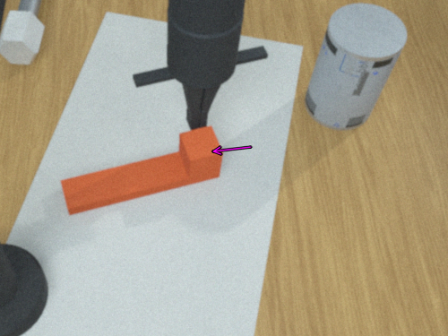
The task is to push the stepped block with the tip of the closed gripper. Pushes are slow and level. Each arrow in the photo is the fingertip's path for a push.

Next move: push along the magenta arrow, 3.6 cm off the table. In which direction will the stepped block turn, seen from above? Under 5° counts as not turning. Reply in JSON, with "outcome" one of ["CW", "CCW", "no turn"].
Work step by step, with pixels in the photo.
The push goes from (250, 147) to (213, 151).
In the photo, it goes mostly left.
The center of mass is at (160, 170). Projected to the push's height, it's at (160, 157).
The push's line passes through the center of mass.
Pushing left, through the center of mass, slides it with almost no turn.
Answer: {"outcome": "no turn"}
